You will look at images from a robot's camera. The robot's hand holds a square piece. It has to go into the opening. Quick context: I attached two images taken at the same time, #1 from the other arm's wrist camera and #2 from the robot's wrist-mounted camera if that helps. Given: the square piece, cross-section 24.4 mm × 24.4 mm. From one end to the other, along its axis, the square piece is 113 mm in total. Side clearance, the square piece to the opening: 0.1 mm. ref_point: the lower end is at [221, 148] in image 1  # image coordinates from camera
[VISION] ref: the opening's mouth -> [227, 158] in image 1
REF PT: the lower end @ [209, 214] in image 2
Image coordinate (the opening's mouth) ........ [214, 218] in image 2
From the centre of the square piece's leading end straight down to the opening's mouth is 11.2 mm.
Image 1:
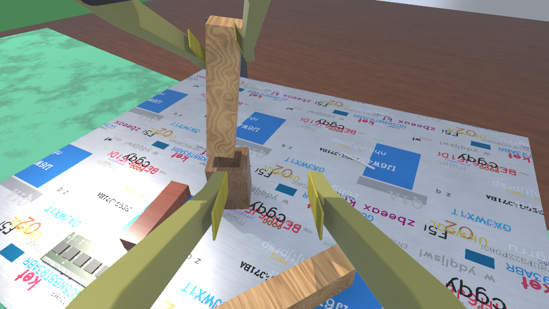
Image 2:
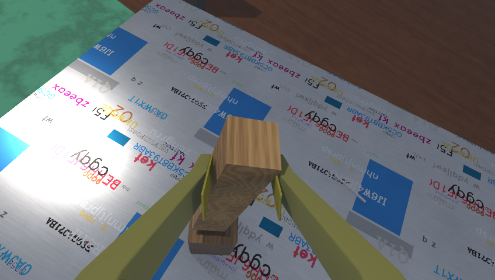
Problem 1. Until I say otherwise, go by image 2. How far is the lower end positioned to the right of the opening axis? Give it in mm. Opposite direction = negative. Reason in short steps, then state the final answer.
Lower end at [209, 214], opening at [214, 218]
Gap along the axis ≈ 11.2 mm
Pushed straight in, it lands at [208, 218]
Its miss has a component of 5.6 px to the left
Scale that way ≈ 1.27 px/mm
Offset = 5.6 / 1.27 = 4.4 mm
Answer: -4.4
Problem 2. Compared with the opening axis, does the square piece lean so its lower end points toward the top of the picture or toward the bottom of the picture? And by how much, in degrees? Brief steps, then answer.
Lower end at [209, 214]
50 mm back along its center line: [223, 191]
If it were straight, that would be at [211, 191]
The difference has a component of 1.0 px toward the top of the picture
At about 1.55 px/mm, that's 1.0 / 1.55 = 0.6 mm
Its upper end leans asin(0.6 / 50) = 1° that way, so its lower end points toward the bottom of the picture
Answer: 1 degree down
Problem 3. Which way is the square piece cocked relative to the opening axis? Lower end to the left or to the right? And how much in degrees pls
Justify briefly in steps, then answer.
Lower end at [209, 214]
50 mm back along its center line: [223, 191]
If it were straight, that would be at [211, 191]
The difference has a component of 11.8 px to the right
At about 1.63 px/mm, that's 11.8 / 1.63 = 7.2 mm
Its upper end leans asin(7.2 / 50) = 8° that way, so its lower end points to the left
Answer: 8 degrees left
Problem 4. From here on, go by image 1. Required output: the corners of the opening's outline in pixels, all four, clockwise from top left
[216, 150], [241, 150], [239, 166], [212, 166]
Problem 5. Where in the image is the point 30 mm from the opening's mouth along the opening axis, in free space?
[223, 132]
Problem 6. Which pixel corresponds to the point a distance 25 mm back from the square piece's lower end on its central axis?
[222, 126]
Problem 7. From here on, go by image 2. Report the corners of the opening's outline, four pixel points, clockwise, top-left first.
[200, 202], [230, 204], [229, 235], [197, 234]
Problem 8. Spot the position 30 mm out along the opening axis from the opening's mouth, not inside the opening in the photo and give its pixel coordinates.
[216, 207]
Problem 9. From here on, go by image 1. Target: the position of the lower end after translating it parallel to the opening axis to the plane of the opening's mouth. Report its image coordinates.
[223, 158]
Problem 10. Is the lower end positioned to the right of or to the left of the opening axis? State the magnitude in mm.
4.2 mm left
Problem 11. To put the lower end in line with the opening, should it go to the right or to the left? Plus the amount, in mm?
4.2 mm right
